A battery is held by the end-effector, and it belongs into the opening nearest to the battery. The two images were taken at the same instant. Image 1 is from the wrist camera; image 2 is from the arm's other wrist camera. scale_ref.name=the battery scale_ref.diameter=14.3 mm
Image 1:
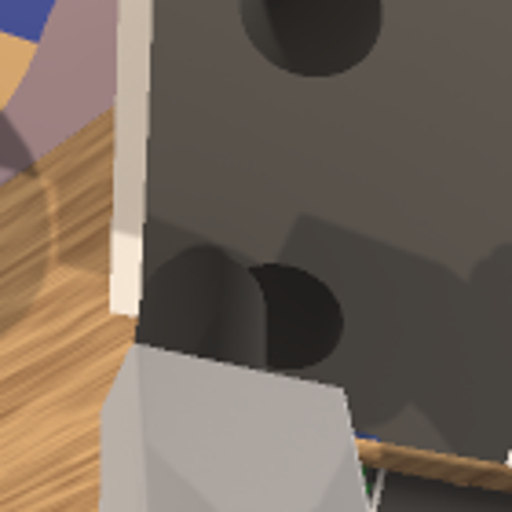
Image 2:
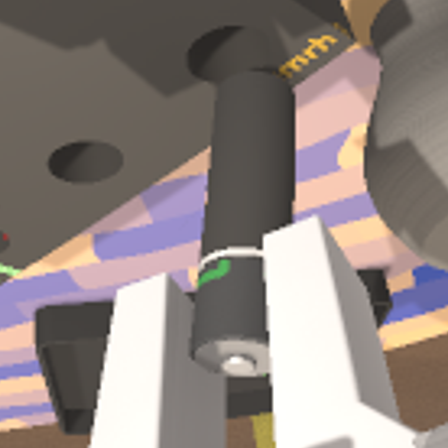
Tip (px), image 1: (202, 306)
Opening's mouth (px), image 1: (279, 318)
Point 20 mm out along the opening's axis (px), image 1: (240, 424)
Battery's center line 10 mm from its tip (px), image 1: (198, 349)
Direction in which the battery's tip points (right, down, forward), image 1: [0.16, -0.29, 0.94]
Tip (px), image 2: (255, 97)
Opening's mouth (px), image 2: (229, 55)
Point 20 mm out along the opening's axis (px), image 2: (251, 150)
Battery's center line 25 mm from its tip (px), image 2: (249, 215)
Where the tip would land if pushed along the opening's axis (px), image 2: (251, 80)
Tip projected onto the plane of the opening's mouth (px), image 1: (210, 288)

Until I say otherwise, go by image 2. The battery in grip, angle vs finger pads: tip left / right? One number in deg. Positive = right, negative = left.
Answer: 10

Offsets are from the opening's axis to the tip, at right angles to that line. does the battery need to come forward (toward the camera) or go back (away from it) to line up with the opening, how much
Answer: forward, 8.4 mm

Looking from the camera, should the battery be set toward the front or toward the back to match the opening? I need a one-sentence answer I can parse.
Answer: It should be set toward the front.

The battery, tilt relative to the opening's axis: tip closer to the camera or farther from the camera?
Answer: Farther

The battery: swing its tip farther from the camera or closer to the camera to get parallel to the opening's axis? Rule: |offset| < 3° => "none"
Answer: Closer

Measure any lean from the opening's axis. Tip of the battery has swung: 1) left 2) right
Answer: 2
